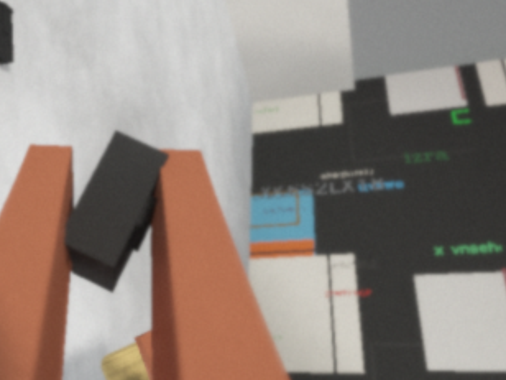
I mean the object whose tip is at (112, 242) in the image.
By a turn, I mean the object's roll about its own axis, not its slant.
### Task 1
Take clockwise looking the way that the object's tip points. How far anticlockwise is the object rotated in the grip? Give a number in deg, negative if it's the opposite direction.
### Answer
-24
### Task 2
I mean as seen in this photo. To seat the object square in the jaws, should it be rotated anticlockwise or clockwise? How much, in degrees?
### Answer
Anticlockwise, 24 degrees
